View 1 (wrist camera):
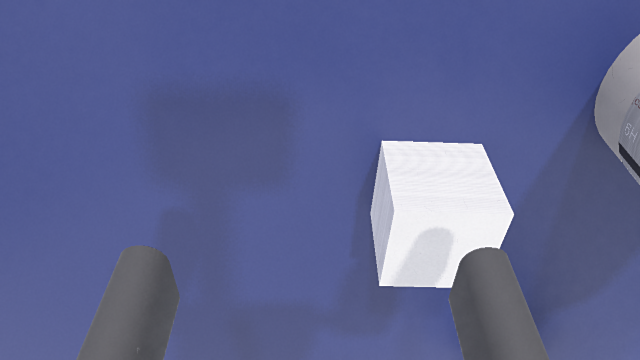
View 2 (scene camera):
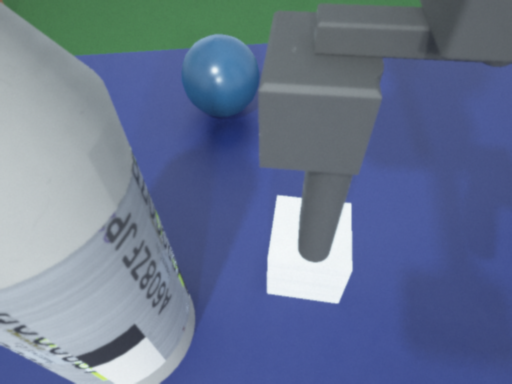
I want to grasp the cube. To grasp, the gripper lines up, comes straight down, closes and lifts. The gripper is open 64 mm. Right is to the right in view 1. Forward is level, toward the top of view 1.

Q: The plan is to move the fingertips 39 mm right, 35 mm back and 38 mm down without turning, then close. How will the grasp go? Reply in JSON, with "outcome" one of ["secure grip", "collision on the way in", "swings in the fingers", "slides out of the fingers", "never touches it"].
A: {"outcome": "secure grip"}
